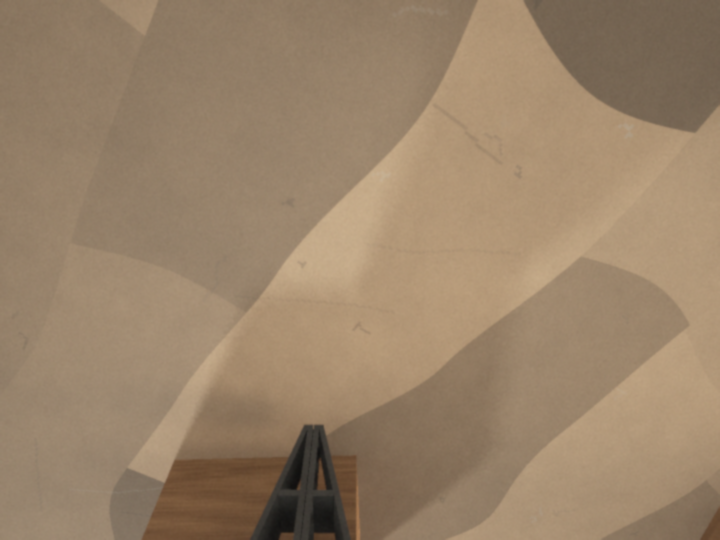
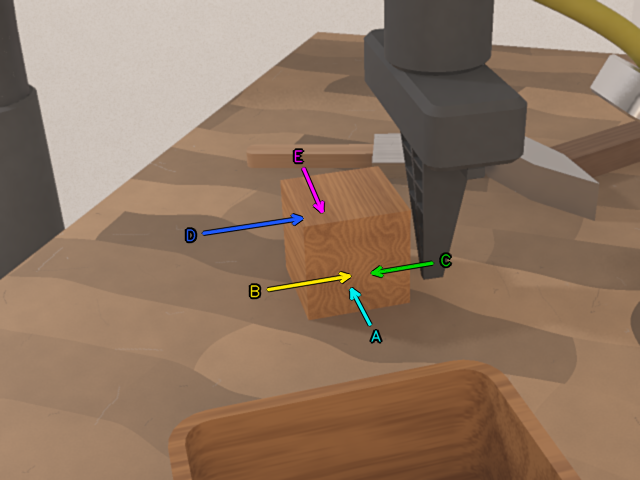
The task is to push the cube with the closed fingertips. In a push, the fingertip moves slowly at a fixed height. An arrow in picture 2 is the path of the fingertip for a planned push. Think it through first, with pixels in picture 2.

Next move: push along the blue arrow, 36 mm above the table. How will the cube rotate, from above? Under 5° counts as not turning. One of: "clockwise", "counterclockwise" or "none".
Center of mass: (344, 240)
Path: (203, 233) to (301, 218)
Looking along the push, its line passes 25 mm left of the center of mass.
Pushing on the left turns it clockwise.
Answer: clockwise
